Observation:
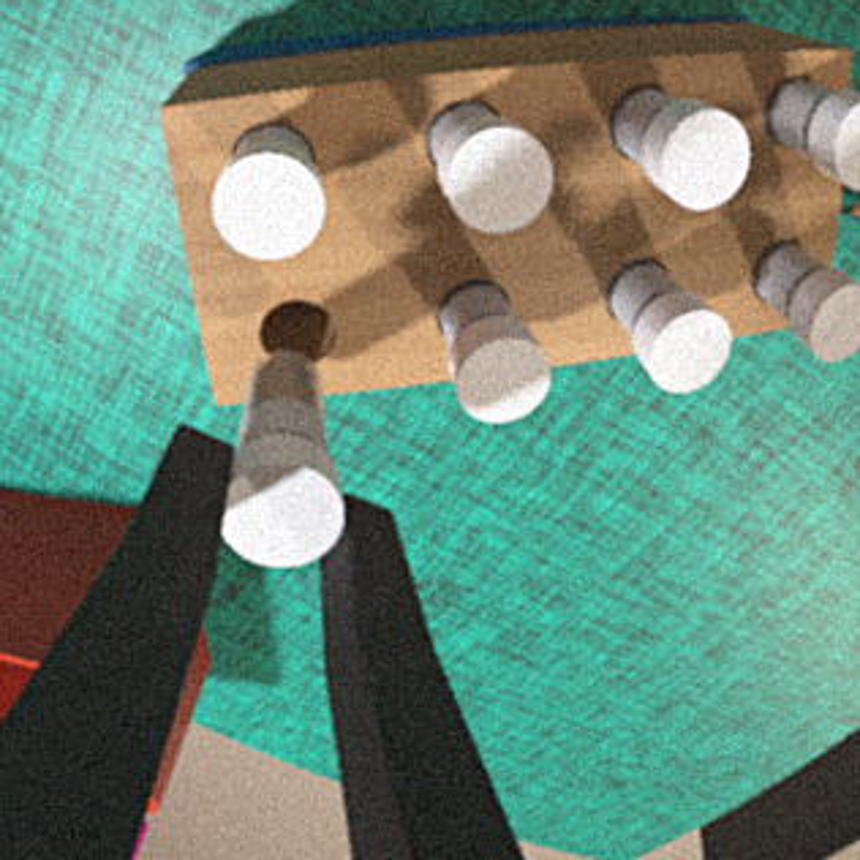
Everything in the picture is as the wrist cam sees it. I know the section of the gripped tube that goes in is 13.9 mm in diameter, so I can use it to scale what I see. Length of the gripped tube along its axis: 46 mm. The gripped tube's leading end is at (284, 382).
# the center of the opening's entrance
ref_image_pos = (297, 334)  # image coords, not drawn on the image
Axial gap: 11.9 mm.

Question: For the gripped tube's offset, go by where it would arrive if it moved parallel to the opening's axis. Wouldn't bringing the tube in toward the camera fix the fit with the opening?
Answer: Yes
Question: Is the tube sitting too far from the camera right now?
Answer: Yes
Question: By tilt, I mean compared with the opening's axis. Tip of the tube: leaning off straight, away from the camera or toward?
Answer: Away
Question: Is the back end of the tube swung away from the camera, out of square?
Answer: No
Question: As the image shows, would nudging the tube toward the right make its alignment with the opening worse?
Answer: No
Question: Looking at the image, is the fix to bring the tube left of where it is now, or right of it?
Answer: The fix is to bring it right.
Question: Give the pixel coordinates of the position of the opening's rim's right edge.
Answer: (335, 334)
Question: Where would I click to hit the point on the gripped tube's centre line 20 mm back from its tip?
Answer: (283, 430)
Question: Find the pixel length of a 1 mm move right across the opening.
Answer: 5.0
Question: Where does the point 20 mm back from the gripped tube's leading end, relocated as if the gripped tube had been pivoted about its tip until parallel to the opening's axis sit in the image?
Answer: (282, 445)
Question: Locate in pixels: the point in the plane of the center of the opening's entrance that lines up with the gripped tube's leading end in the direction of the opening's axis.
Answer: (285, 351)
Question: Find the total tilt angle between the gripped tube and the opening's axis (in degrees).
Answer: 8
